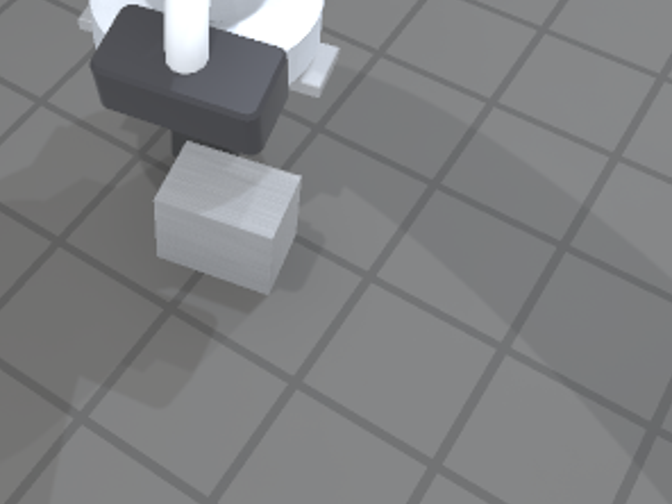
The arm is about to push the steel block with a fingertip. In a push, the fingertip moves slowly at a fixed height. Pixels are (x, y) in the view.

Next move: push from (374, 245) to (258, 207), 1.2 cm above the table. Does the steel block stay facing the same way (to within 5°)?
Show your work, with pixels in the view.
In the view, it goes mostly left.
The center of mass is at (227, 217). Projected to the push's height, it's at (227, 227).
The push's line passes above the center of mass.
Pushing left, above the center of mass, turns it counterclockwise.
Answer: No
